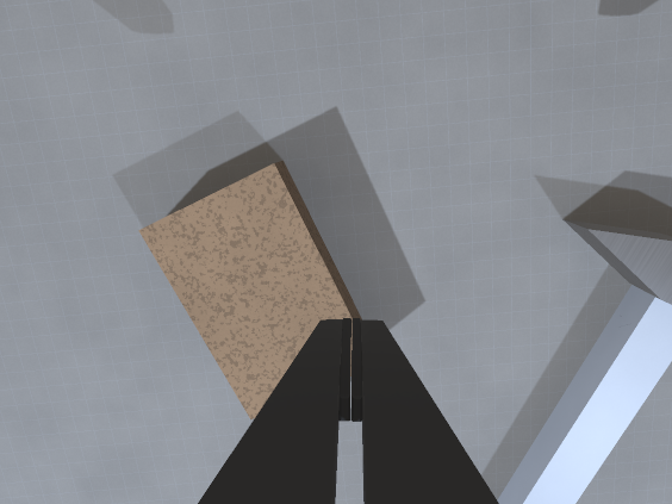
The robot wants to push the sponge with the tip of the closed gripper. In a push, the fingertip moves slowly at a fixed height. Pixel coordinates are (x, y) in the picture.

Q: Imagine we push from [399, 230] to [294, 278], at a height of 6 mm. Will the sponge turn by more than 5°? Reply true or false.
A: false
